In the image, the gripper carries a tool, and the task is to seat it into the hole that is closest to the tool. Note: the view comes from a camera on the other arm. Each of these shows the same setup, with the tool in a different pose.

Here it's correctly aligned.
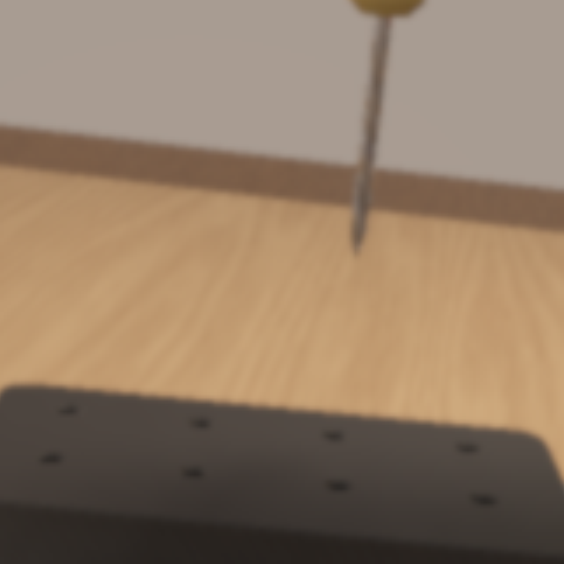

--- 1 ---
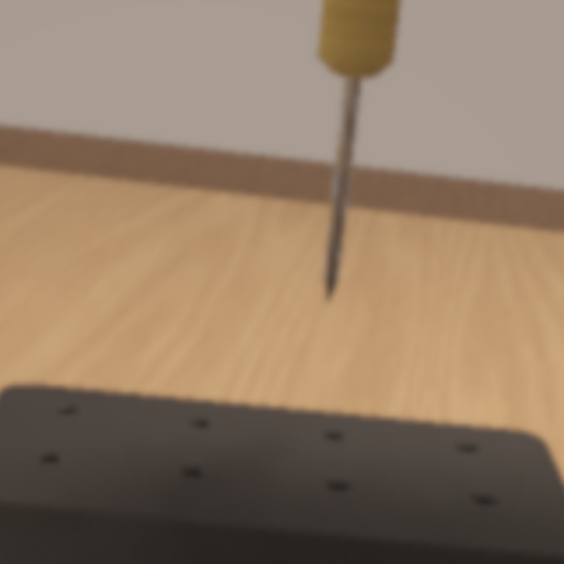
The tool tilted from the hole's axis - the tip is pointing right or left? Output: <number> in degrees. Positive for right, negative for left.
0.2
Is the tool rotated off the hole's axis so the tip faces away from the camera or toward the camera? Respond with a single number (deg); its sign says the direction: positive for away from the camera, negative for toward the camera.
3.8
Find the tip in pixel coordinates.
x=328, y=302
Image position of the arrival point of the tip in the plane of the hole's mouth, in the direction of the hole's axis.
x=314, y=422
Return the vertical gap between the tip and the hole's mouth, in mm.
18.1

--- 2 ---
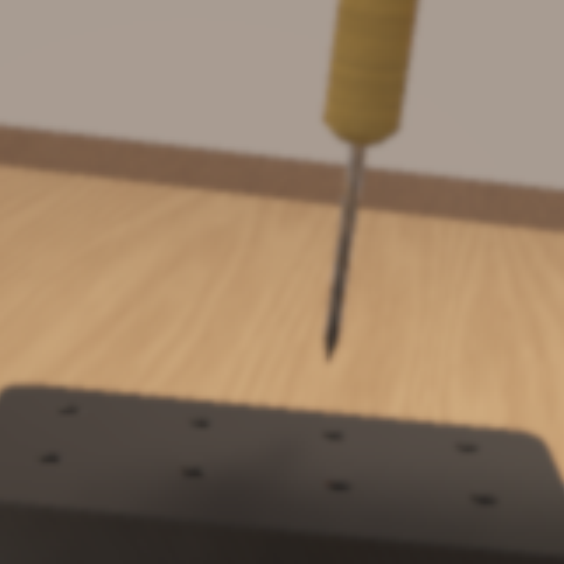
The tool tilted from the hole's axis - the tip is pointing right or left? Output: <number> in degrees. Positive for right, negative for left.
-1.2
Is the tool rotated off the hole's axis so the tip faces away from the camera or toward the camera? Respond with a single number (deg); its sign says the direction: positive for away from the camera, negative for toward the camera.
6.3
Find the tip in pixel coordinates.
x=328, y=363
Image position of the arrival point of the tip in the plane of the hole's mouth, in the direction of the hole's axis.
x=320, y=433
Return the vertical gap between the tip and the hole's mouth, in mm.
10.6

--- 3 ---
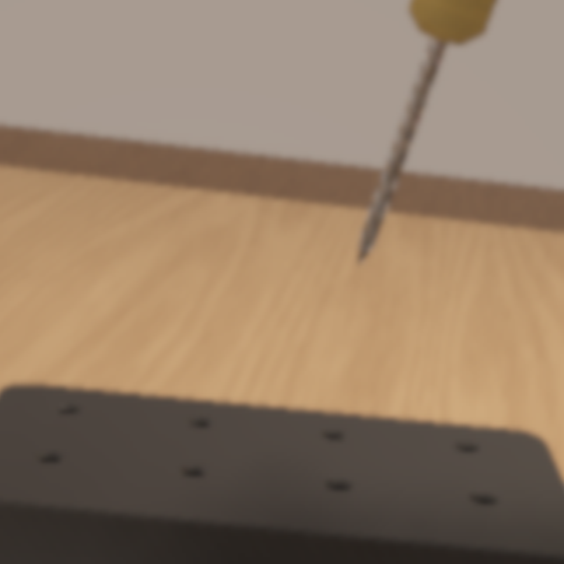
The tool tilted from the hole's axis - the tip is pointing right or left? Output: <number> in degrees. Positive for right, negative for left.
-12.1
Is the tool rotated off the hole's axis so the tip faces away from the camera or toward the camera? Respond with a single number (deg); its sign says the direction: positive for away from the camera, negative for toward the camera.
6.6
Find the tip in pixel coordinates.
x=358, y=264
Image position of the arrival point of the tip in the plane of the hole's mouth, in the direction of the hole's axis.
x=337, y=441
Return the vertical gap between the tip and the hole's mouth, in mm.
25.7

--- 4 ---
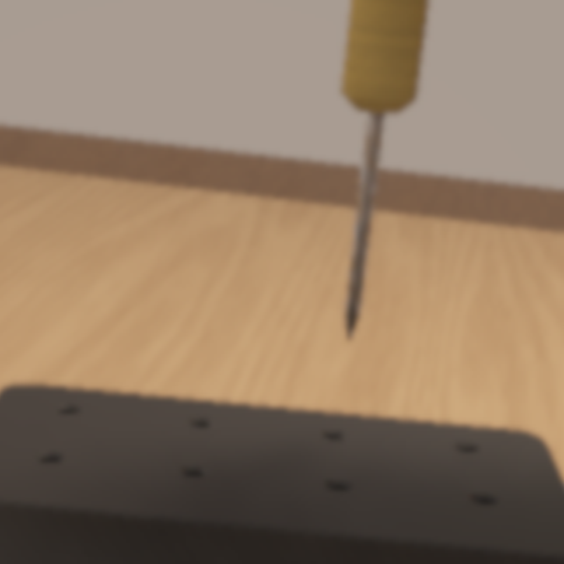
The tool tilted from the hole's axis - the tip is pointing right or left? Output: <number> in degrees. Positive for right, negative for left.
0.0
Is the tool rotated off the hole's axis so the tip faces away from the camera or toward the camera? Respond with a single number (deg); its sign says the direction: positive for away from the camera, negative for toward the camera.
0.0
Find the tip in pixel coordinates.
x=349, y=341
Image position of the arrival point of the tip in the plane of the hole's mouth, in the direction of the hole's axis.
x=338, y=430
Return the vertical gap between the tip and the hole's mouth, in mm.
13.5

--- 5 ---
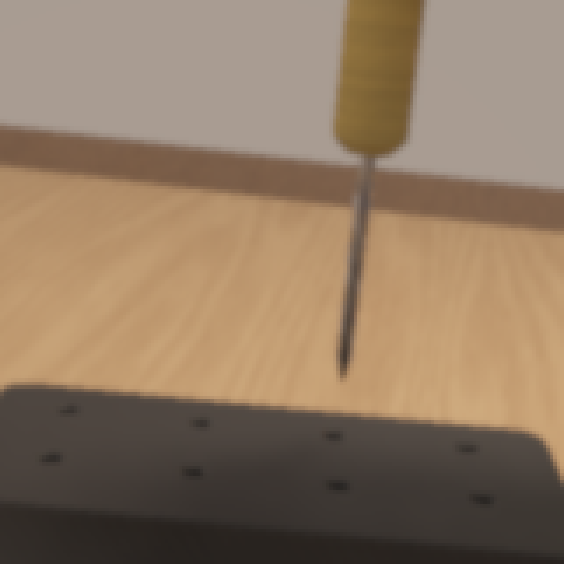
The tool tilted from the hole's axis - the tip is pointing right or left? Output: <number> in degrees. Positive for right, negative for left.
0.1
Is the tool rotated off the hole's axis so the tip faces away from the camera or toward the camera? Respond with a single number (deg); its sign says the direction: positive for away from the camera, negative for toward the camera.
-0.1
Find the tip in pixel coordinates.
x=341, y=381
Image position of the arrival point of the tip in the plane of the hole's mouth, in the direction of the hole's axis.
x=335, y=434
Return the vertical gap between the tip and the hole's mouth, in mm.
8.1

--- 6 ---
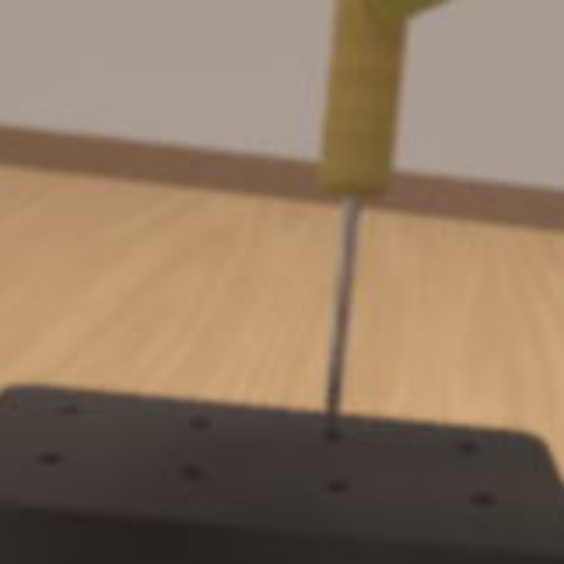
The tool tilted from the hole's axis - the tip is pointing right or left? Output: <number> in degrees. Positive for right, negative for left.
1.1
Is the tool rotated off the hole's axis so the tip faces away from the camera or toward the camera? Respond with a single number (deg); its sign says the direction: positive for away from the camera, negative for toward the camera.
-10.5
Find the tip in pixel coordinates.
x=330, y=428
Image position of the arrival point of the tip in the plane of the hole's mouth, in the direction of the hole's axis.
x=329, y=437
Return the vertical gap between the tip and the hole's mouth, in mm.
1.3

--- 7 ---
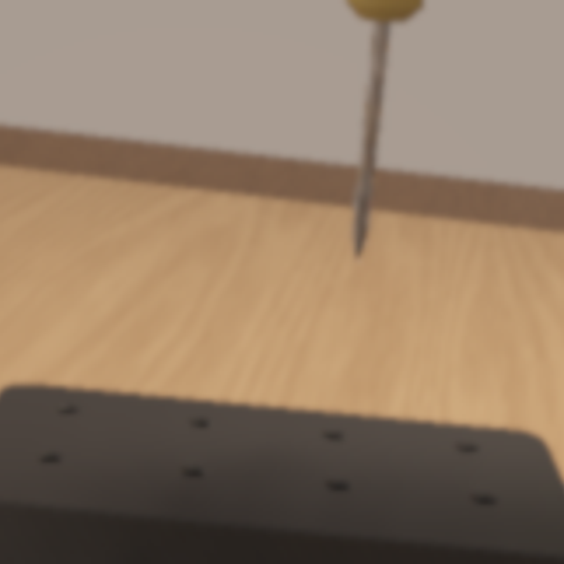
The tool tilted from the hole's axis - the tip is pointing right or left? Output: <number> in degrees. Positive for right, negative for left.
0.7
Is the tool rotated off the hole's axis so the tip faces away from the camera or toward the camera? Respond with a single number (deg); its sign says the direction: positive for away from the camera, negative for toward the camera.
0.0
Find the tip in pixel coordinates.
x=357, y=260
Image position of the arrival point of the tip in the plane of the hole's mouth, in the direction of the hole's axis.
x=336, y=432
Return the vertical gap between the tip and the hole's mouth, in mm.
25.4
